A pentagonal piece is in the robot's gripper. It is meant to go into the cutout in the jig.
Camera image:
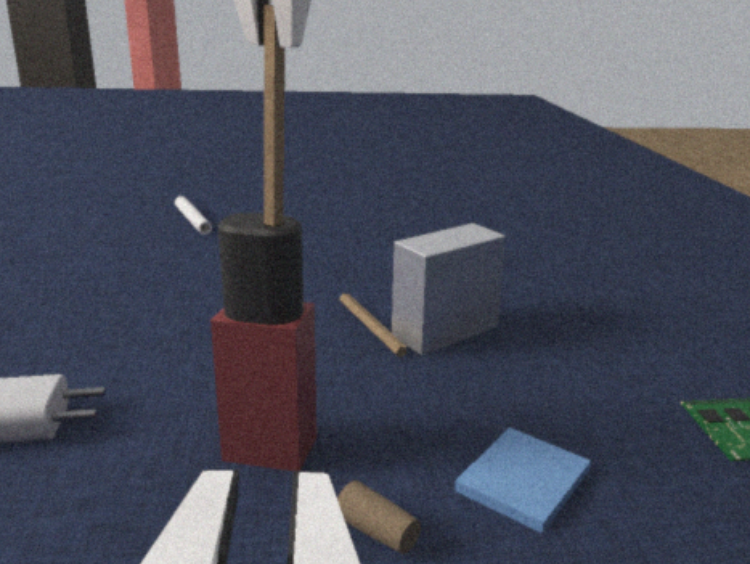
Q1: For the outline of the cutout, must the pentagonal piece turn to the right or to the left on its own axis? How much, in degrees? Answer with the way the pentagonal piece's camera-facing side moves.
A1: Unclear from this view: somewhere between 16.0° left and 24.0° right. I'd look again from closer, or from another side.
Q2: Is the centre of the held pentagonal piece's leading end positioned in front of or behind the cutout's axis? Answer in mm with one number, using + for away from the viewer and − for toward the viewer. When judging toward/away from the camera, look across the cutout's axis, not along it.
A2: -0.2
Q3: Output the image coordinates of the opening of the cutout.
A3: (273, 223)
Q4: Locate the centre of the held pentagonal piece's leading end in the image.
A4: (273, 222)
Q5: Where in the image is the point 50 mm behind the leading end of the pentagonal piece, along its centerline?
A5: (274, 93)
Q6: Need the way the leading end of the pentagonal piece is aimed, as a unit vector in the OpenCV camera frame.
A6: [-0.08, 0.93, 0.36]
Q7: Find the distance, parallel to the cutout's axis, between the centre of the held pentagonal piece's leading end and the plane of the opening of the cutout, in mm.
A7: 0.3 mm
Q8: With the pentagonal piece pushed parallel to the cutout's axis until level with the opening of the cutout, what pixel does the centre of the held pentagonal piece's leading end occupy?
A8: (273, 223)
